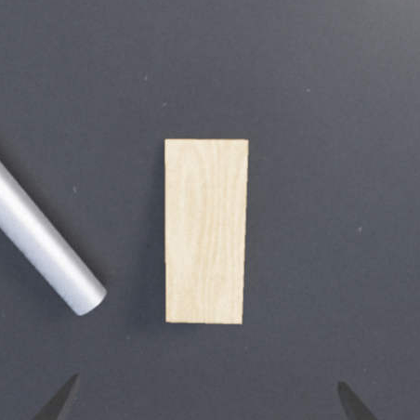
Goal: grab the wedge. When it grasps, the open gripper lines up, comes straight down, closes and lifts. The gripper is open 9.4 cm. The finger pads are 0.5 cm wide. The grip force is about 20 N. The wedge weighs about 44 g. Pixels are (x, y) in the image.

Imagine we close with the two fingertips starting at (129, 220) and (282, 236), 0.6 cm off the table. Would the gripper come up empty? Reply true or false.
false
